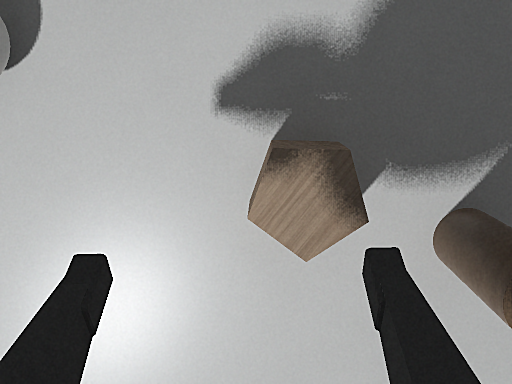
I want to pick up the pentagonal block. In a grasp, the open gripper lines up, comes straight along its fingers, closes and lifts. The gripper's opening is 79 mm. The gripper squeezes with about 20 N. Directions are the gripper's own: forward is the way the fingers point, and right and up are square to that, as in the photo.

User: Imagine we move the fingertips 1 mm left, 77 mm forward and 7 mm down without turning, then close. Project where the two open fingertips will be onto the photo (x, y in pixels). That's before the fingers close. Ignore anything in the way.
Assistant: (152, 154) and (328, 149)

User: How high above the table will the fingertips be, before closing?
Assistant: 21 mm

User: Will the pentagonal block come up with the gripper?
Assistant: No

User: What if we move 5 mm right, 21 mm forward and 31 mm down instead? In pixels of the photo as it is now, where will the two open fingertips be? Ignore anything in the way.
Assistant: (153, 283) and (359, 278)

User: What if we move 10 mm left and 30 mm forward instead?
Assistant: (104, 207) and (322, 202)
